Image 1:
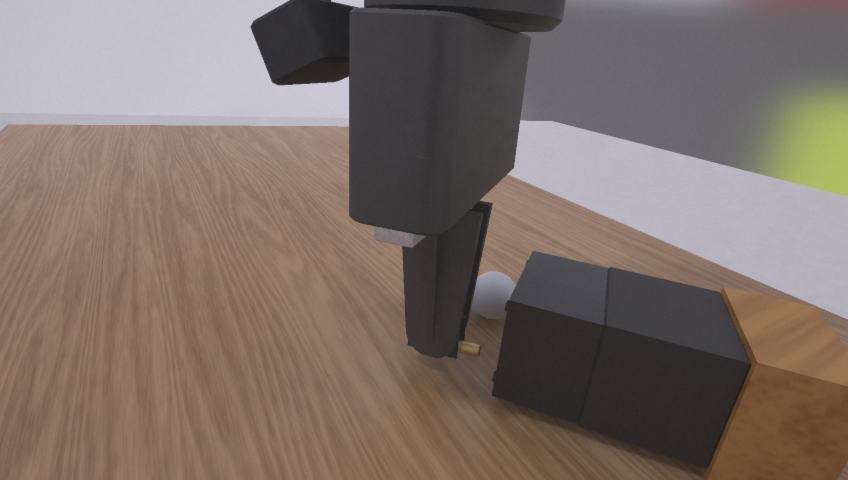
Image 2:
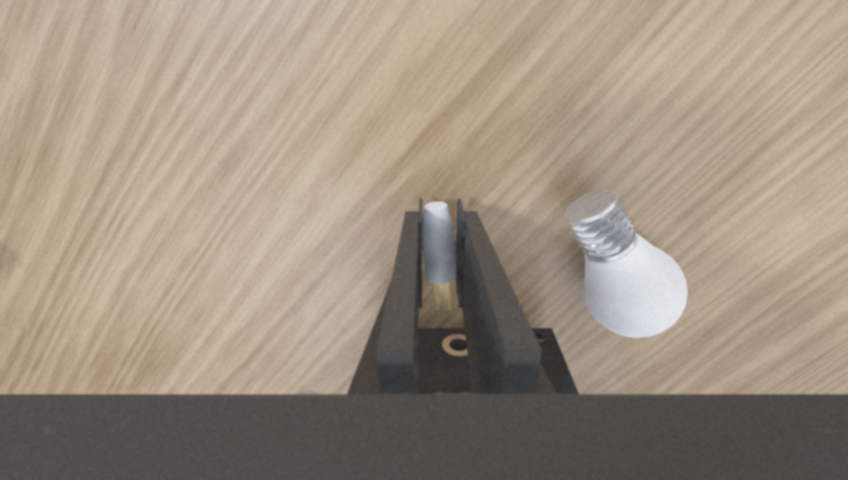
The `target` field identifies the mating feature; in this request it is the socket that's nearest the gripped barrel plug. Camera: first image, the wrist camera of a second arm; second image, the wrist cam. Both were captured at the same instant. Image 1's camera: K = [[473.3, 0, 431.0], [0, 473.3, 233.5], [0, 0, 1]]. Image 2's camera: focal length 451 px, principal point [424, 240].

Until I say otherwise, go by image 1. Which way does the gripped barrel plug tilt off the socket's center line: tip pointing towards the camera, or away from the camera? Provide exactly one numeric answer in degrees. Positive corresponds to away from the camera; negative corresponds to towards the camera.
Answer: 4
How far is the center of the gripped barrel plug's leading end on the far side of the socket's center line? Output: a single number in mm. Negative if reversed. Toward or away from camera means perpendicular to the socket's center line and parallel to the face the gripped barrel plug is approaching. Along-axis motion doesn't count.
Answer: -1.9
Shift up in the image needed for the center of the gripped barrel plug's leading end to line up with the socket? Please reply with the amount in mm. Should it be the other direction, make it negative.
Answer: 4.9
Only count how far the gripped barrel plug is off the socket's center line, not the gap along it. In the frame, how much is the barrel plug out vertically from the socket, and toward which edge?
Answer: 4.9 mm, toward the bottom edge
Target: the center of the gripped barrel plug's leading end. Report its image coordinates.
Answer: [480, 351]
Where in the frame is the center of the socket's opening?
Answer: [507, 348]
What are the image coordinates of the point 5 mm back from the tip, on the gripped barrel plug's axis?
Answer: [469, 348]
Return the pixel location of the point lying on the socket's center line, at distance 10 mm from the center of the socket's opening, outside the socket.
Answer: [485, 341]
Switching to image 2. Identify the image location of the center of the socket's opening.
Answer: [458, 344]
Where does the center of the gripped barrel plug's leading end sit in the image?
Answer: [444, 308]
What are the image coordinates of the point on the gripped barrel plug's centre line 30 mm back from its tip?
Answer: [436, 211]
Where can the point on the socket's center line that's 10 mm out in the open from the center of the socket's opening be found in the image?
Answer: [460, 316]
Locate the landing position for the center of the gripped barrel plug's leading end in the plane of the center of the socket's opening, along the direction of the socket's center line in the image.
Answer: [443, 338]
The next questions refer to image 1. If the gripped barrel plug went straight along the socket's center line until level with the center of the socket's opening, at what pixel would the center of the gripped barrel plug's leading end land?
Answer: [504, 358]
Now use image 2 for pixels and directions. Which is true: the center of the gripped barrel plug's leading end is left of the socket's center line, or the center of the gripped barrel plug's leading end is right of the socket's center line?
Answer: left
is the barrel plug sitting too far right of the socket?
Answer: no
